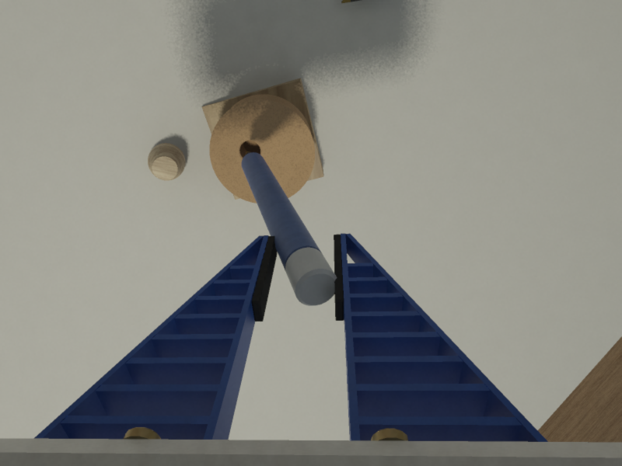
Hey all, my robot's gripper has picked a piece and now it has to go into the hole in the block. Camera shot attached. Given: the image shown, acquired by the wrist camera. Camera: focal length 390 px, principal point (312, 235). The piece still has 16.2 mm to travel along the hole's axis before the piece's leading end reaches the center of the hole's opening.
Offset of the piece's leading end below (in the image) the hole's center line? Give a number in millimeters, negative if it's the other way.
-3.0

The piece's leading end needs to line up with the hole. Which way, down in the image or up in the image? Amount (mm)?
3.0 mm down

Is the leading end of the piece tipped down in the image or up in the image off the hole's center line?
Up

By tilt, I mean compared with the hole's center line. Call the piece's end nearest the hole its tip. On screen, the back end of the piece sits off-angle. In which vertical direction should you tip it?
Up

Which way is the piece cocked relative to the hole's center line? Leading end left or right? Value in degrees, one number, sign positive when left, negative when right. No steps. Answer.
13

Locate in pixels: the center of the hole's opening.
(250, 151)

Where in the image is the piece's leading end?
(247, 152)

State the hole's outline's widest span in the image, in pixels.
21

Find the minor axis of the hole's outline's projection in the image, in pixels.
20

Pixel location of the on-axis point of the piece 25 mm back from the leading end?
(253, 165)

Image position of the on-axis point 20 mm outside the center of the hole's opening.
(246, 159)

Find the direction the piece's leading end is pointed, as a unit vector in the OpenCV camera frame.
[-0.28, -0.45, 0.85]

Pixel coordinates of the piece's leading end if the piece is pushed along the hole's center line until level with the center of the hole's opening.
(249, 146)

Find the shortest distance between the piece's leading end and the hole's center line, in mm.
3.0
